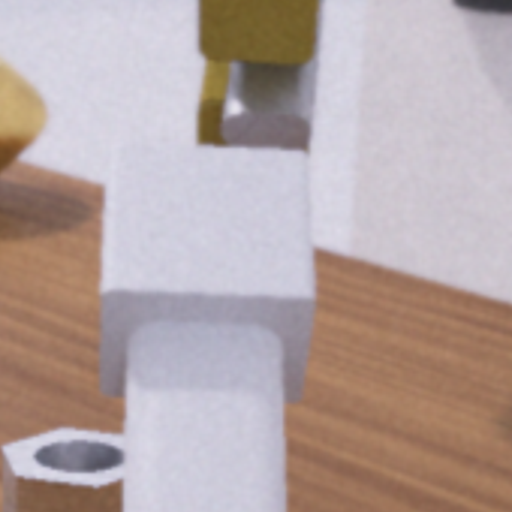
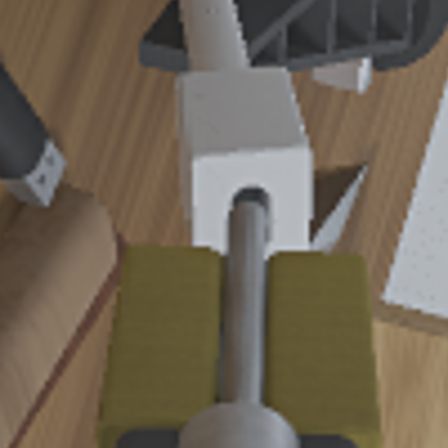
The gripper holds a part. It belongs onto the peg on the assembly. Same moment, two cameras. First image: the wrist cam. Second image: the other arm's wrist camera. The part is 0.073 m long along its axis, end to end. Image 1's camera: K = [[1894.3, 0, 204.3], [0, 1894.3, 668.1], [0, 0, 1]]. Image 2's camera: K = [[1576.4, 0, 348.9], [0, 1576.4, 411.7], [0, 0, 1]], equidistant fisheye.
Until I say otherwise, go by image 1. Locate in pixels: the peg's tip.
(266,132)
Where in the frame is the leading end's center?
(204,201)
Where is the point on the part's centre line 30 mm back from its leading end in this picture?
(204,451)
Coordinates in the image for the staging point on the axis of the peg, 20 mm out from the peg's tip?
(252,255)
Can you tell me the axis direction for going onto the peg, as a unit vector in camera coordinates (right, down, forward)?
[0.09, -0.74, 0.66]
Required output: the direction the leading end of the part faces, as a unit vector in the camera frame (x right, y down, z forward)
[0.00, -0.83, 0.55]
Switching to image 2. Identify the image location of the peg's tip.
(246,238)
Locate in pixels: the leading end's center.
(251,219)
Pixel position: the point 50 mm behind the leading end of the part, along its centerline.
(207,15)
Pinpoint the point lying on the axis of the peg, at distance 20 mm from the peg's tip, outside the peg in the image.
(250,151)
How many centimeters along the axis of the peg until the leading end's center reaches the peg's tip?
1.27 cm
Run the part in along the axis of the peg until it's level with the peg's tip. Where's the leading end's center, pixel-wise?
(249,278)
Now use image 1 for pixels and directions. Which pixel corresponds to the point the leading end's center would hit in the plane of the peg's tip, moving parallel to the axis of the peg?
(216,125)
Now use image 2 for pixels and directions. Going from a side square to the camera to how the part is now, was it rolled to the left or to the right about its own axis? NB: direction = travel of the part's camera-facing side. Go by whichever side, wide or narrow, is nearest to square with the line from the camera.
Right
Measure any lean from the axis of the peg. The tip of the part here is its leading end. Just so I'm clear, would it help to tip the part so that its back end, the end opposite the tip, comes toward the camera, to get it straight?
No
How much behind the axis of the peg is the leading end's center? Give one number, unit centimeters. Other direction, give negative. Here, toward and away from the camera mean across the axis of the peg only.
0.49
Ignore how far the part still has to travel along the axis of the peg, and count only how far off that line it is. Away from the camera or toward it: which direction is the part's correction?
Toward the camera.
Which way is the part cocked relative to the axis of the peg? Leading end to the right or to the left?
Right
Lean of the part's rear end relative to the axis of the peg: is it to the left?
Yes
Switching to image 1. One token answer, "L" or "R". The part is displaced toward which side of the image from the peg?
L
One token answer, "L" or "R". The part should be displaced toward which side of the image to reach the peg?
R
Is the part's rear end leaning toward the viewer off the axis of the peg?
No
